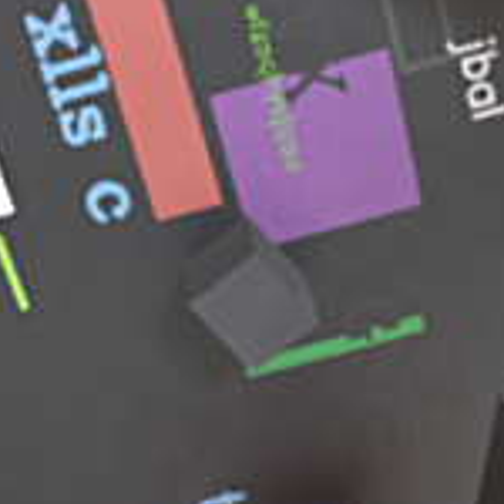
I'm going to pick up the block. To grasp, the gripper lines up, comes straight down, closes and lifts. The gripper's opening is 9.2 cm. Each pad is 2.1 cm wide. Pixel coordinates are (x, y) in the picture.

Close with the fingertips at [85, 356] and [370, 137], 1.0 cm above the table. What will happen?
It's held firmly, and lifts cleanly.
